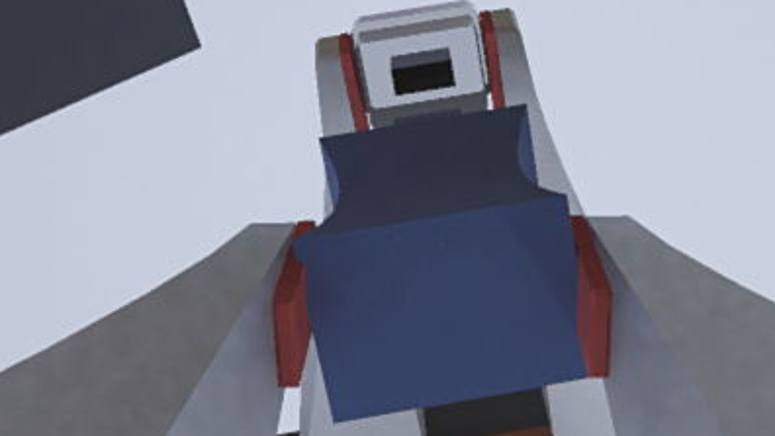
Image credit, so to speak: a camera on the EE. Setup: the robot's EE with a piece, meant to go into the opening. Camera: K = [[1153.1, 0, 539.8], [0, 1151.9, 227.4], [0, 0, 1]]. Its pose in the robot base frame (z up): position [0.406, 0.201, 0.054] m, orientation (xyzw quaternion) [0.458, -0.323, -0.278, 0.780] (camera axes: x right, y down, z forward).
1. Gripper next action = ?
Move the piece 2.7 mm toward the top of the picture. Then push it straight in.
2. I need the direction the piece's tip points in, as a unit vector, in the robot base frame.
[-0.83, -0.56, 0.02]
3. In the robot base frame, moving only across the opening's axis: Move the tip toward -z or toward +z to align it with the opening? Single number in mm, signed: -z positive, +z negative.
2.7
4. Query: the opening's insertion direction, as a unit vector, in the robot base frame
[-0.83, -0.56, 0.02]
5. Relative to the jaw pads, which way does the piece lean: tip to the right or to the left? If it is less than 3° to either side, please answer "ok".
ok
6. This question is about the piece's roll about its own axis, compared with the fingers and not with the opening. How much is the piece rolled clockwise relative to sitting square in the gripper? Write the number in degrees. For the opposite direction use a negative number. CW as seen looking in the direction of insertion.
-8
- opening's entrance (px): x=423, y=77
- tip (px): x=429, y=126
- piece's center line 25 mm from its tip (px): x=433, y=169
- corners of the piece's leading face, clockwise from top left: x=395, y=118, x=459, y=108, x=463, y=134, x=400, y=145
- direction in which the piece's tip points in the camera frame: [-0.11, -0.33, 0.94]
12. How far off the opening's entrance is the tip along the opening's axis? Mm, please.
Unclear from nearly end-on: about 6 to 29 mm. A side view would help.
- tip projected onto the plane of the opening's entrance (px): x=425, y=91
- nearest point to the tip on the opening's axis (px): x=427, y=111
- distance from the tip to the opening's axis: 2.7 mm
